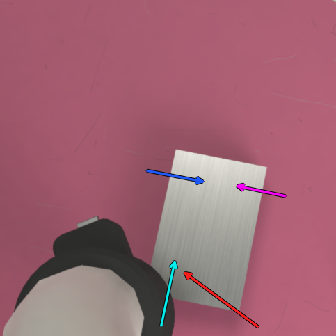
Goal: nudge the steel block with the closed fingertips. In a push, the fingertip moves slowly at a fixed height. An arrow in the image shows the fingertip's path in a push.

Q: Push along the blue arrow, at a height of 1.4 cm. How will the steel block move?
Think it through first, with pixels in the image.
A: The push goes from (147, 170) to (202, 181).
In the image, it goes mostly right.
The center of mass is at (207, 230).
The push's line passes above the center of mass.
Pushing right, above the center of mass, turns it clockwise.
Answer: It slides, and turns clockwise by about 25° (seen from above).
